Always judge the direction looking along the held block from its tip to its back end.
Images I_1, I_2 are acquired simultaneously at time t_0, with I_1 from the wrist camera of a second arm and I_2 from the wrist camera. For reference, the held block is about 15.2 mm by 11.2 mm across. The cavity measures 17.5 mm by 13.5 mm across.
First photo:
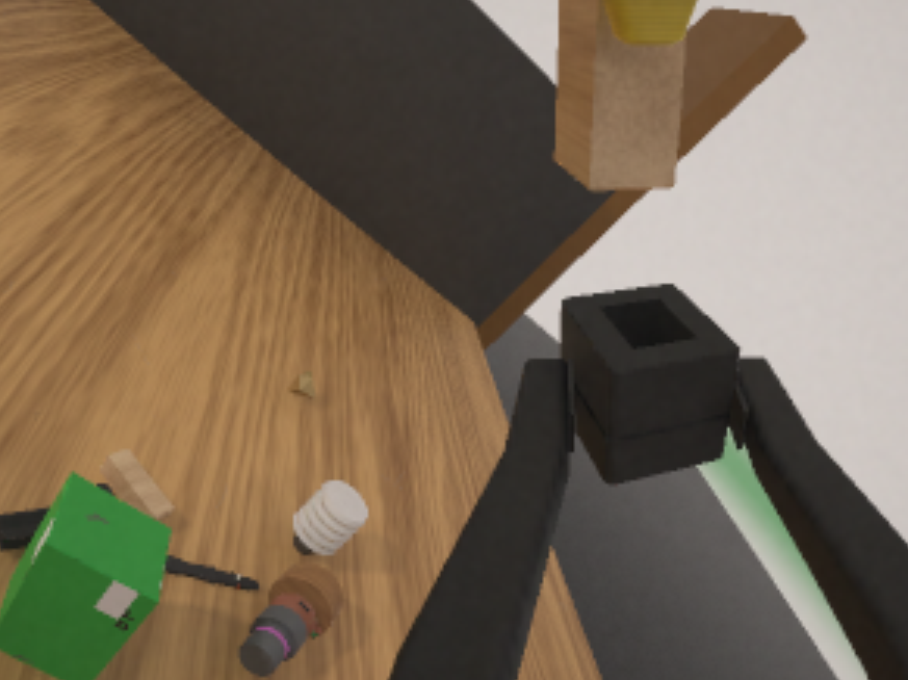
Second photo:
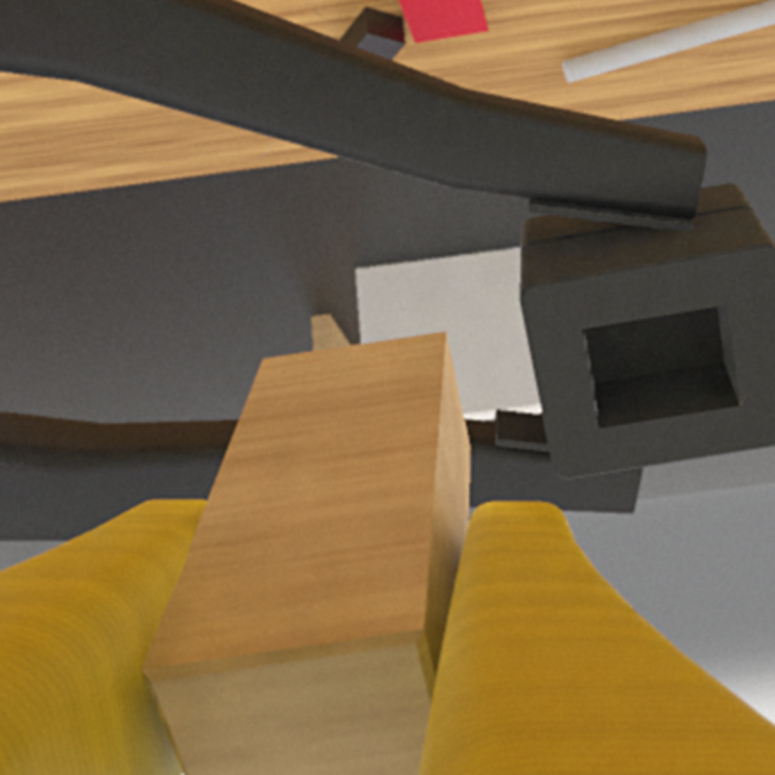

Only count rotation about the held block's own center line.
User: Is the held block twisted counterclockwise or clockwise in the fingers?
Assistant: clockwise
